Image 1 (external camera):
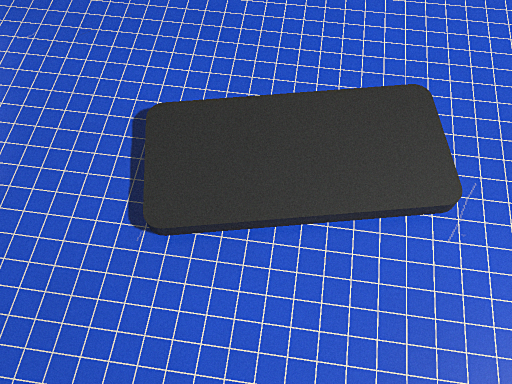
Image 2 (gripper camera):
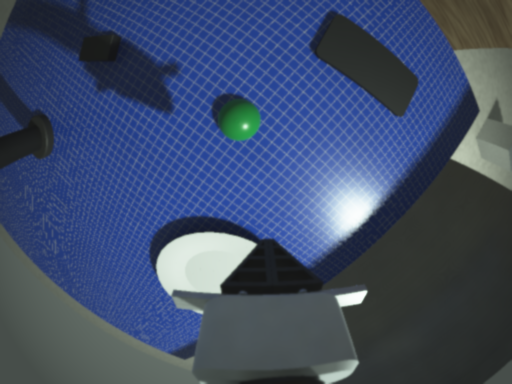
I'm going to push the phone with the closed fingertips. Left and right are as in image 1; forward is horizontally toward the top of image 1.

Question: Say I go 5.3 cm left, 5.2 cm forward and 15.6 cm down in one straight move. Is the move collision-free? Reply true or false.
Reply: false
